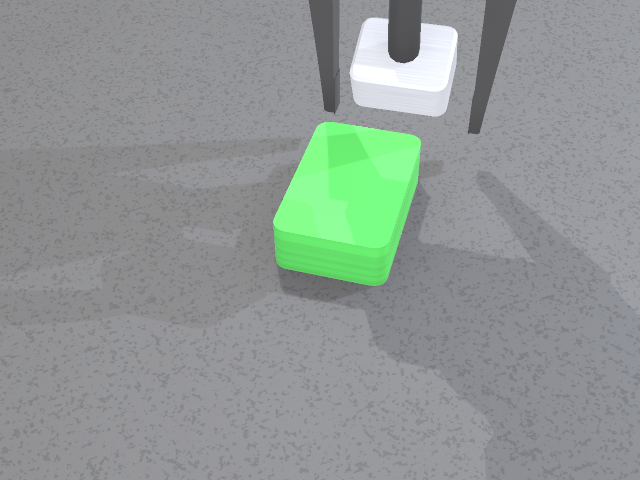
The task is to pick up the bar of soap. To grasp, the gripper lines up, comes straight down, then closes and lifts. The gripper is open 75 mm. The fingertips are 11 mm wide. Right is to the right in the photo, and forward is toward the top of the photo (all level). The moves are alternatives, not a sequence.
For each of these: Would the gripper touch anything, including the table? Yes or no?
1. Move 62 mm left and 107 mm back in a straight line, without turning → Yes
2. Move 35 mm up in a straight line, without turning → No
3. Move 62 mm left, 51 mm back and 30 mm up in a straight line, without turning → No
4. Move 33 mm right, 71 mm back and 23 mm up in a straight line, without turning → No
